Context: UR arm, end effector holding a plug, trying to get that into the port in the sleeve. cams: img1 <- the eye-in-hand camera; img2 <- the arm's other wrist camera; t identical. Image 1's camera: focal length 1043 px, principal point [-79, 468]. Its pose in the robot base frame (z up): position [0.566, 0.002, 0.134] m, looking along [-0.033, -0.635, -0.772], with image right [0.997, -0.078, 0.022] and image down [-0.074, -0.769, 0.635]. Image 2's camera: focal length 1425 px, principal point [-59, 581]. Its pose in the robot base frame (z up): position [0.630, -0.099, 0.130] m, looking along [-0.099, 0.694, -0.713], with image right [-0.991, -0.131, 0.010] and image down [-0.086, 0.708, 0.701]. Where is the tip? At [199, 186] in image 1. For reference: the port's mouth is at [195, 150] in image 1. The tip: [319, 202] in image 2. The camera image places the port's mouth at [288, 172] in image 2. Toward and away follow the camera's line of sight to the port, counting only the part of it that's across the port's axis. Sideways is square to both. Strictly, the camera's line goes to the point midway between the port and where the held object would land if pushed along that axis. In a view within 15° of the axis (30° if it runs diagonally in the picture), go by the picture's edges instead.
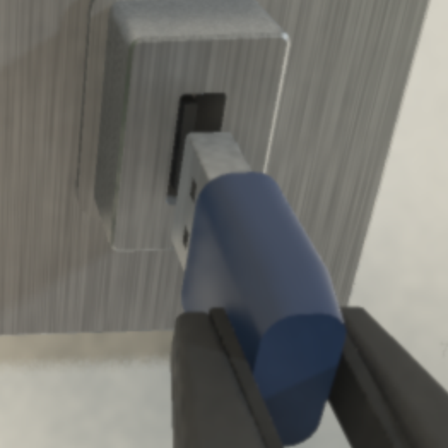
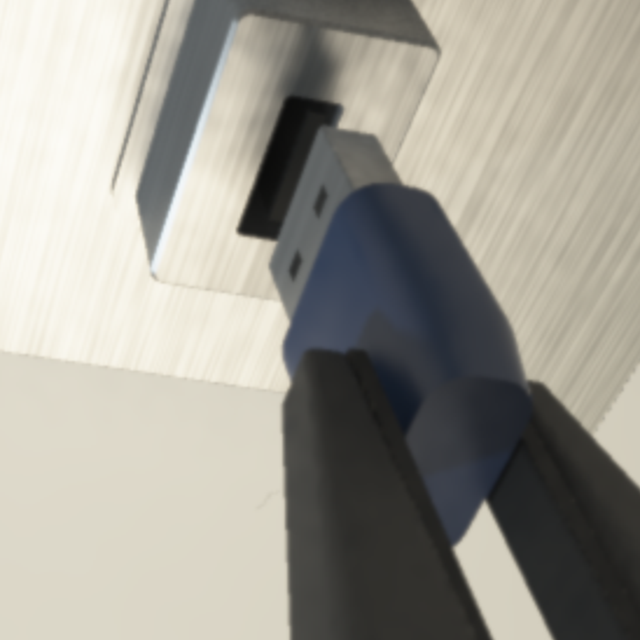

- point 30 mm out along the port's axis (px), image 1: [273, 290]
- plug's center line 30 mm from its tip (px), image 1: [278, 356]
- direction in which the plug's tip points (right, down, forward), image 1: [-0.02, -0.67, 0.74]
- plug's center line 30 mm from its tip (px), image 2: [427, 435]
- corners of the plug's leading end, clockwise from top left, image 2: [319, 123], [377, 133], [320, 275], [266, 266]
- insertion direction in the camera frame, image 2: [-0.01, -0.70, 0.71]
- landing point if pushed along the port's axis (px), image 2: [303, 160]
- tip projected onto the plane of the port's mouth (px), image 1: [185, 161]

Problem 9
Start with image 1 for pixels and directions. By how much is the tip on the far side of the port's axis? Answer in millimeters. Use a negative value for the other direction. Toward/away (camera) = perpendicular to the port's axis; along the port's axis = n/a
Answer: 1

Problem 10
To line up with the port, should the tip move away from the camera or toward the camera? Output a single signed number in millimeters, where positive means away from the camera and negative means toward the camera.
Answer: -1

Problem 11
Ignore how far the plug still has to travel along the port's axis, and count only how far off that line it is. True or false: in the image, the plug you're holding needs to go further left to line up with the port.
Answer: False

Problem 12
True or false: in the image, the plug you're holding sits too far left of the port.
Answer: True

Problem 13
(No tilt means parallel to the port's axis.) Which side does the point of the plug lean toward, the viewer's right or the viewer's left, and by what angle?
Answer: The viewer's right, 2°

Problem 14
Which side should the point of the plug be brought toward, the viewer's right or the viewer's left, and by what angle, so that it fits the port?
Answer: The viewer's left, 2°

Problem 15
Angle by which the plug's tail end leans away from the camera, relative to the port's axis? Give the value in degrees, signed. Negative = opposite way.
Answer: 2

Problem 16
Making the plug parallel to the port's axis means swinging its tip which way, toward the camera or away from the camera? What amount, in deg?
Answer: away, 2°

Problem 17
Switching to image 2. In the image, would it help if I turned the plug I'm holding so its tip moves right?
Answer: Yes

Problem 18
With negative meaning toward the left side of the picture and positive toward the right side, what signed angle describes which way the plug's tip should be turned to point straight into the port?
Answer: +2°
